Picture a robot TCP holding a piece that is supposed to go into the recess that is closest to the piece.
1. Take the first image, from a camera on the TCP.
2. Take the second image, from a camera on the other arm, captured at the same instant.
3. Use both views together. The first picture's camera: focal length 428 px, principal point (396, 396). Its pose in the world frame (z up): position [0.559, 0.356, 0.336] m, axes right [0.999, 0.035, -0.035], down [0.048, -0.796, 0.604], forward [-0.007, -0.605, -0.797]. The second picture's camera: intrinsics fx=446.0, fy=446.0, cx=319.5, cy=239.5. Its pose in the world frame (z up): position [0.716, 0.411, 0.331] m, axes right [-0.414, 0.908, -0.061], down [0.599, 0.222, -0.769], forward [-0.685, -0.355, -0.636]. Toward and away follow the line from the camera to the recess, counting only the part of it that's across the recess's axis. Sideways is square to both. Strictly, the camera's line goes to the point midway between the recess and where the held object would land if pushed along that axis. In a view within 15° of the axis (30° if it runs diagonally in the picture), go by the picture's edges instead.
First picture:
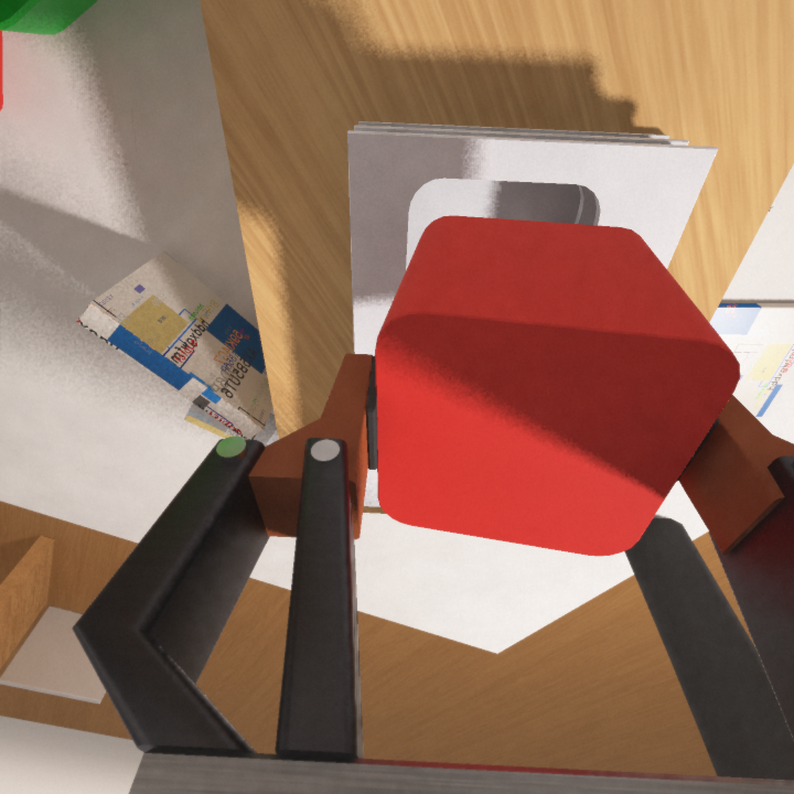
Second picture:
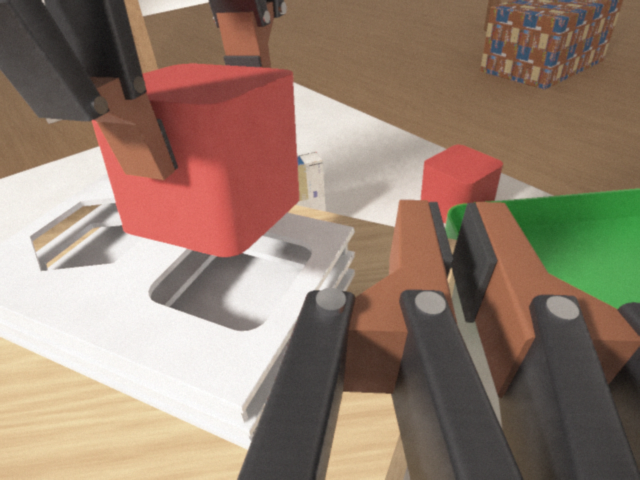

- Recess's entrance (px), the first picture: (492, 277)
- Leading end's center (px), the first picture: (513, 323)
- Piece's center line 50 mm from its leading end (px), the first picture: (519, 435)
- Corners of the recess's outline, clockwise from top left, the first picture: (410, 176), (609, 185), (557, 356), (402, 348)
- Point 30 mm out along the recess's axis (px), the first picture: (506, 313)
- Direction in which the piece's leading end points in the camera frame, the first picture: [0.18, -0.61, 0.77]
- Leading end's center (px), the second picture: (216, 212)
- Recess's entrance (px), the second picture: (232, 269)
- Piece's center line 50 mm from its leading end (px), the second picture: (197, 97)
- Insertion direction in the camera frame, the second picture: [0.06, 0.77, 0.64]
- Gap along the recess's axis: 0.0357 m
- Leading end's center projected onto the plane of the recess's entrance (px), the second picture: (231, 270)
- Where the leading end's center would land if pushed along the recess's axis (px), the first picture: (495, 278)

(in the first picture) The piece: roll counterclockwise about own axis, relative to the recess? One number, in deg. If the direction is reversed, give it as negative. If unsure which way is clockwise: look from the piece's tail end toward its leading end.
1

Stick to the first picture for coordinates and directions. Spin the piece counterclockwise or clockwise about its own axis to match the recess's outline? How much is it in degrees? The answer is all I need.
Clockwise, 1°

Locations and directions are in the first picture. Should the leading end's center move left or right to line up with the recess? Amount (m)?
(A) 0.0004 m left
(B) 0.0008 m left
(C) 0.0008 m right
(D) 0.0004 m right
B

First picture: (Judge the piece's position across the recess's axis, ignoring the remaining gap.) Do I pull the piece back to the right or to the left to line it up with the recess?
left

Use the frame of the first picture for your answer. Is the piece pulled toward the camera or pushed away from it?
pushed

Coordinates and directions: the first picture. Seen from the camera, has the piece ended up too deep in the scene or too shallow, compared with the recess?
Too deep

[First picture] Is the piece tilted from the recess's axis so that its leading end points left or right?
Right

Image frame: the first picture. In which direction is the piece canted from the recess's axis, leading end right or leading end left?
Right

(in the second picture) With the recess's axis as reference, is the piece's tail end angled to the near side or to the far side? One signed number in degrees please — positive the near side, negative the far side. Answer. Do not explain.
-7

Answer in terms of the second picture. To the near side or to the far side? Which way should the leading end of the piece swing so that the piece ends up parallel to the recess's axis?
Far side
